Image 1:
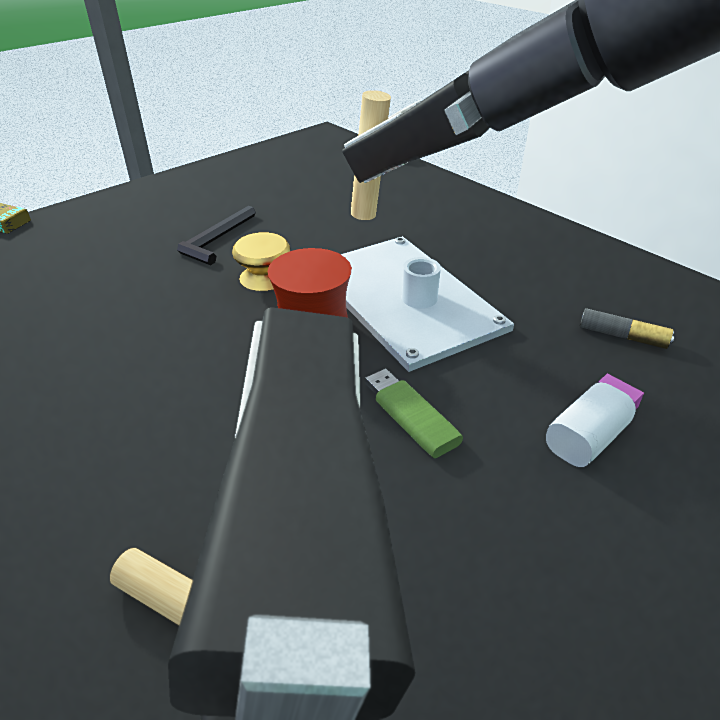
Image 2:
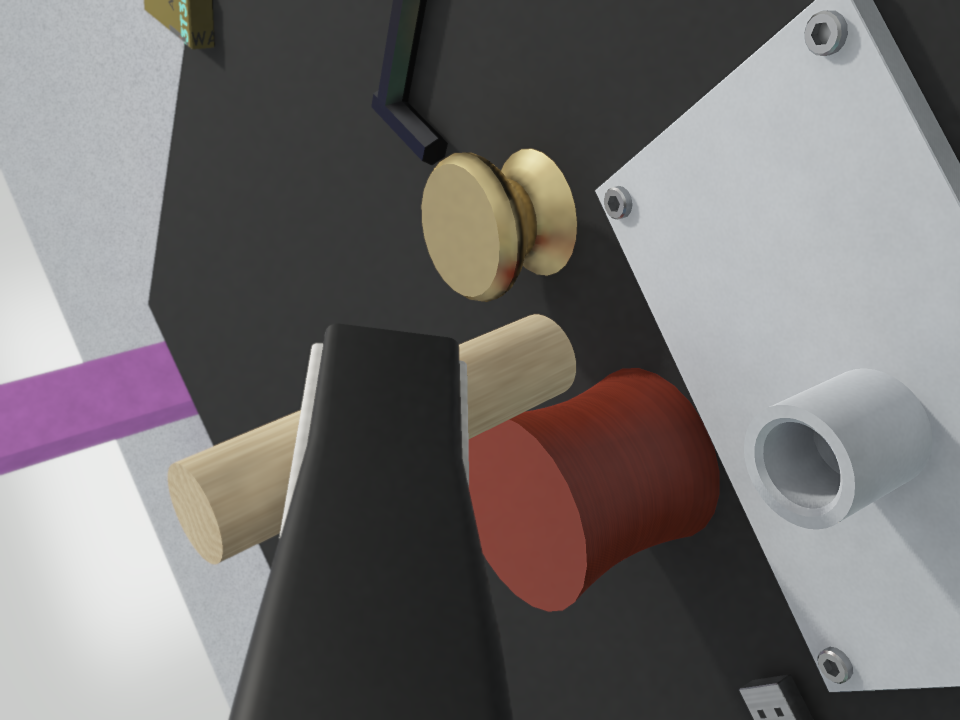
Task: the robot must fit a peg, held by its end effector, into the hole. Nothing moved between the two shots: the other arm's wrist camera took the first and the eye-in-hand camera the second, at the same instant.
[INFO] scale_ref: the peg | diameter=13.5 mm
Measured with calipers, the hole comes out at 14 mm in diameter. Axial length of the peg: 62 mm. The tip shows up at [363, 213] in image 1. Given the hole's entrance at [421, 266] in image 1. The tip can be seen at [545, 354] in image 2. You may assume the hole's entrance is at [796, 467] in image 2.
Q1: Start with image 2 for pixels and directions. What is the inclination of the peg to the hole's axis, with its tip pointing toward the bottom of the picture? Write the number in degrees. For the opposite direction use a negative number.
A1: -5

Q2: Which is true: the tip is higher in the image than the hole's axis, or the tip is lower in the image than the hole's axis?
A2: Higher

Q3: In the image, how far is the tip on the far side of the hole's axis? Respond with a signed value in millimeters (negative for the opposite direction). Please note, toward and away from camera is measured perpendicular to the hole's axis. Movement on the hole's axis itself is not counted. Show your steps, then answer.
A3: Image 2: tip at [545, 354], hole at [796, 467]
Image 1: tip at [363, 213], hole at [421, 266]
Let g be the gap along the axis, d the offset away from image 2's camera, and s the offset downward in image 2
s ≈ -31.3 mm
In image 2 it looks 24.8 mm out along the axis: 0.69 g + 0.72 d + 0.11 s = 24.8
In image 1 it looks 26.0 mm out along the axis: 0.85 g - 0.3 d - 0.42 s = 26.0
Solving: g = 21.6 mm, d = 18.5 mm
=> 18.5

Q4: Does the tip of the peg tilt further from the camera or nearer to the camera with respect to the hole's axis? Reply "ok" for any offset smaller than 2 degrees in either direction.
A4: Further
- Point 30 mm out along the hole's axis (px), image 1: [426, 215]
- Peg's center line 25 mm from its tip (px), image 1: [368, 169]
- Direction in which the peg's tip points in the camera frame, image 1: [-0.10, 0.73, 0.67]
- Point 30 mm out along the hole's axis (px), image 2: [657, 539]
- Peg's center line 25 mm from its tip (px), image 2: [425, 409]
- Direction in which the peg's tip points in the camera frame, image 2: [0.74, -0.32, 0.59]
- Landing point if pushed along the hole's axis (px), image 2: [640, 321]
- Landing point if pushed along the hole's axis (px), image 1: [363, 249]
